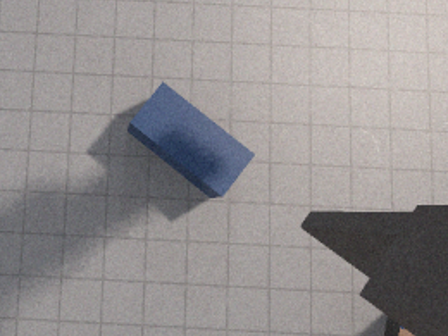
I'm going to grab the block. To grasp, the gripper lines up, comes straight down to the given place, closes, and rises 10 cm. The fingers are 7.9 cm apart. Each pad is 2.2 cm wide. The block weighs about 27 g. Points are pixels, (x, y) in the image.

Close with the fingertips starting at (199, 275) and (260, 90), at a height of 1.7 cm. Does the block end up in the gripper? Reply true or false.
true
